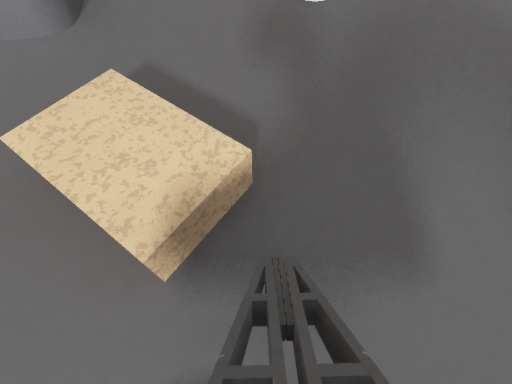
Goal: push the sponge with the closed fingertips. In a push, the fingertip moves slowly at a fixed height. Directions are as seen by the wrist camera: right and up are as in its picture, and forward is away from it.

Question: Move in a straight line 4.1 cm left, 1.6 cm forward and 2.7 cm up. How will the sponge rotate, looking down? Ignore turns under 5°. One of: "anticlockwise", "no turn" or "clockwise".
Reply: no turn
